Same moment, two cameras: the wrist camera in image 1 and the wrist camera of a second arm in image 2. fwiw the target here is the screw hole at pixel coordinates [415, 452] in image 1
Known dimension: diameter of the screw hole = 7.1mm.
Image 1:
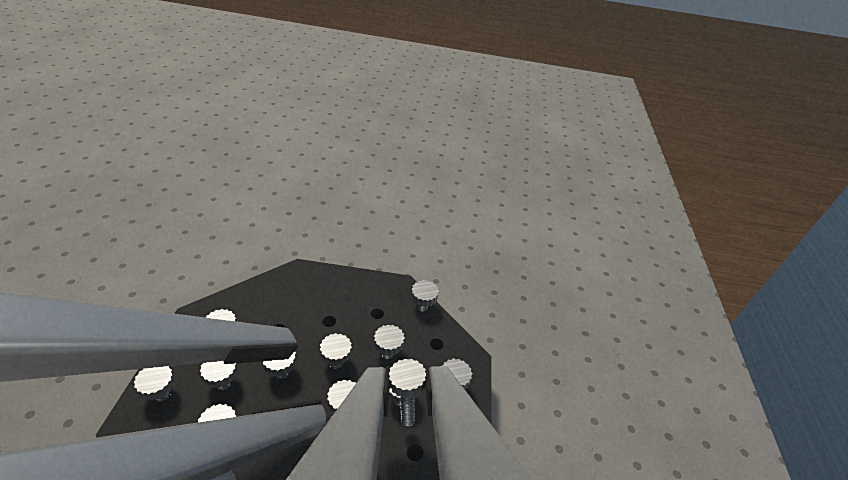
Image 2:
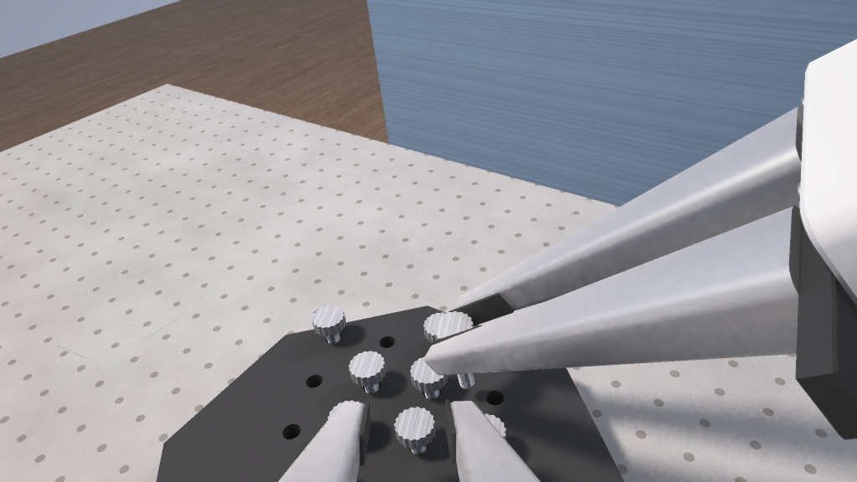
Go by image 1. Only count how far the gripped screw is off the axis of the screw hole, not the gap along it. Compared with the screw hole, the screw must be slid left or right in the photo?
Right
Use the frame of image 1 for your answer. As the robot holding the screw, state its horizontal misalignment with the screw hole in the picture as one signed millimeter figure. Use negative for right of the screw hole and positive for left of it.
+5 mm
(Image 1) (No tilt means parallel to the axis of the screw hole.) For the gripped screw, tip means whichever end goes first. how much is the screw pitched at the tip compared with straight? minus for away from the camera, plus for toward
+3°
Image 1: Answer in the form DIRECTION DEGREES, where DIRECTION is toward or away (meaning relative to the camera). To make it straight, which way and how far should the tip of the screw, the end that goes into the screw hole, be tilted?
away 3
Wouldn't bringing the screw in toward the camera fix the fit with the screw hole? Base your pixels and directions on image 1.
Yes
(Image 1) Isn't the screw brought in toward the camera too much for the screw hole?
No
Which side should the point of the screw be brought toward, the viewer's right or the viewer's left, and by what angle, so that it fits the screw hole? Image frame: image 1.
The viewer's left, 5°
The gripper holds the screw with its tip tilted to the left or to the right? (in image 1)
The tip is tilted to the right.
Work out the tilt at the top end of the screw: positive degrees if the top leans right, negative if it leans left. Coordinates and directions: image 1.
-5°
